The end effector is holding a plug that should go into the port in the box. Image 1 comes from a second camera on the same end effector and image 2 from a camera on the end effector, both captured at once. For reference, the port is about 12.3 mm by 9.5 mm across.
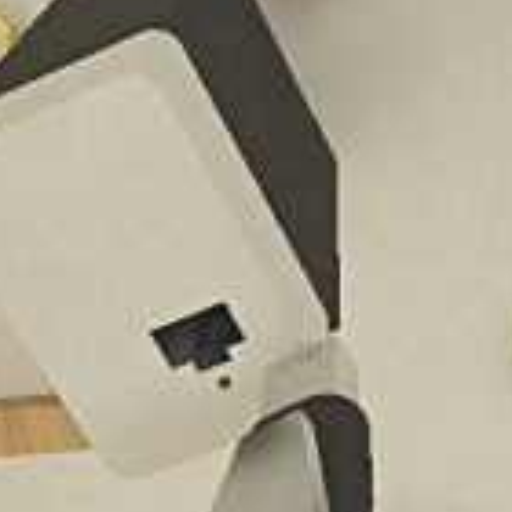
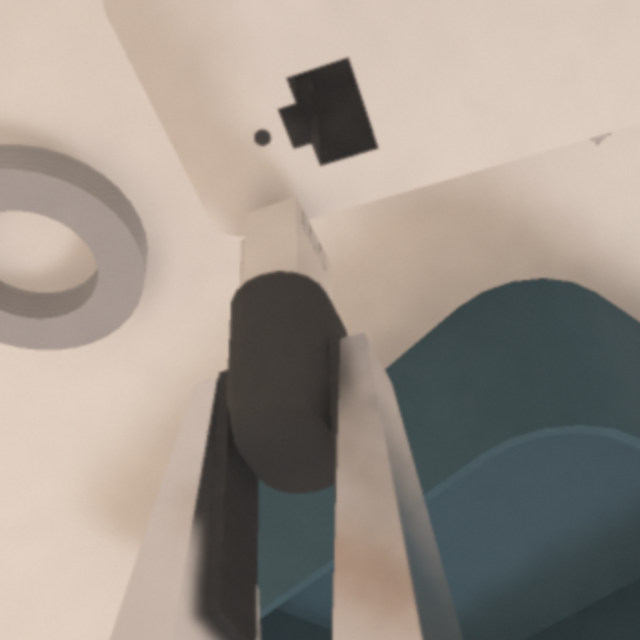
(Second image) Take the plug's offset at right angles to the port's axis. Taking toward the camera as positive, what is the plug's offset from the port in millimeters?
-15.7 mm
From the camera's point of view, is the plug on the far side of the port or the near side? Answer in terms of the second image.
The far side
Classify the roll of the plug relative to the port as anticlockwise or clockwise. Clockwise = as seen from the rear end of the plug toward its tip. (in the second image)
anticlockwise
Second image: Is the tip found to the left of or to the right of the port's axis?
left
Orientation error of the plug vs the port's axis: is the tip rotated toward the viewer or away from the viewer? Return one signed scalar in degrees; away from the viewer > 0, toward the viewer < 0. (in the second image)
0
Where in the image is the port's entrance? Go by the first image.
(197, 335)
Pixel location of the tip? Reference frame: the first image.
(311, 366)
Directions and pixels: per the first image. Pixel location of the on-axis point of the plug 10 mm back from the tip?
(309, 410)
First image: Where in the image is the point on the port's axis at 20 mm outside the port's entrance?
(178, 426)
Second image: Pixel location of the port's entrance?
(333, 114)
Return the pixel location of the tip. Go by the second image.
(289, 238)
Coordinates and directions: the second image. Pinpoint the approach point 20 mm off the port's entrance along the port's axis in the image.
(340, 224)
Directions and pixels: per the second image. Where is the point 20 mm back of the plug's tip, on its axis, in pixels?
(290, 353)
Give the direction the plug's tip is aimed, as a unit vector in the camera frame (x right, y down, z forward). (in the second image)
[0.01, -0.76, 0.65]
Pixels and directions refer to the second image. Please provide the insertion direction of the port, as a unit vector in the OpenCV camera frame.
[0.01, -0.76, 0.65]
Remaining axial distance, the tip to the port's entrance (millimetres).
2.3 mm
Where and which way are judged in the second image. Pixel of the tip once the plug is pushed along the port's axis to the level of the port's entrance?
(289, 227)
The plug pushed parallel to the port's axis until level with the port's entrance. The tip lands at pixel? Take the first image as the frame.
(311, 356)
